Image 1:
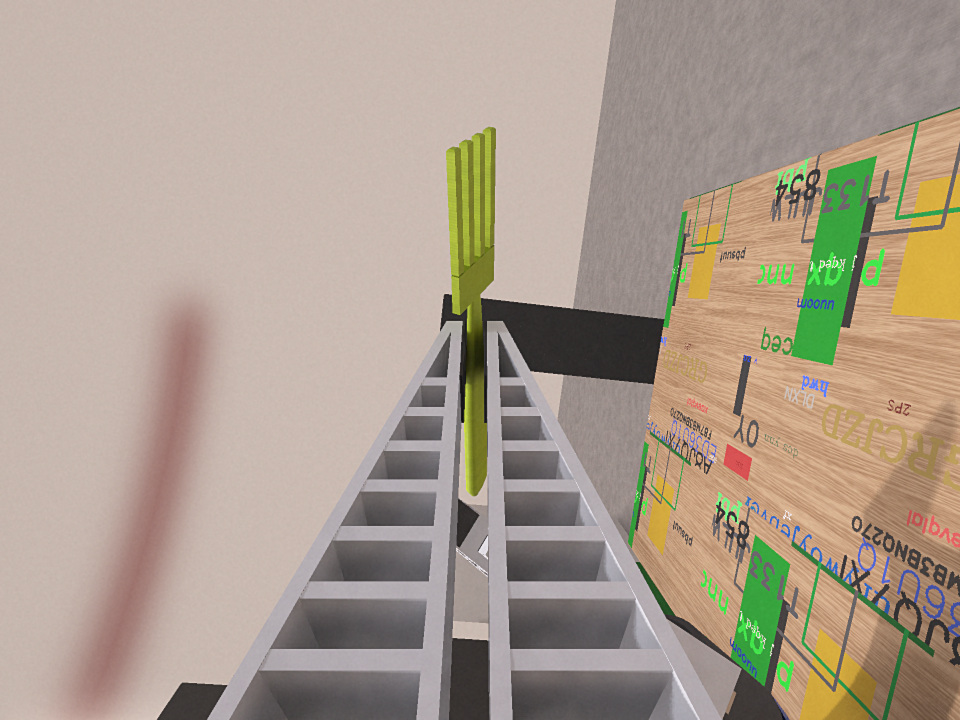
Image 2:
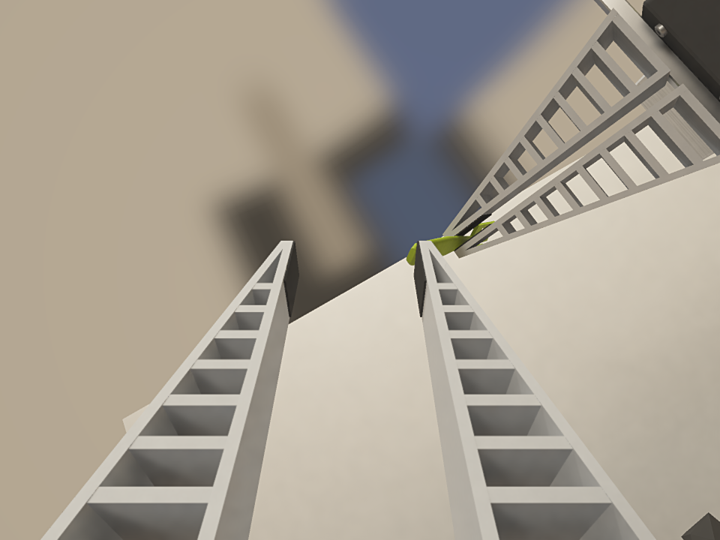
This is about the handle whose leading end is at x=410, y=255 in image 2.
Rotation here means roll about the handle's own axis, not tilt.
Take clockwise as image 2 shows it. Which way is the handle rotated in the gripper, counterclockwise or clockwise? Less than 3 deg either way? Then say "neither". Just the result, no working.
Counterclockwise

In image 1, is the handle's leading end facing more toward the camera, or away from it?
Away
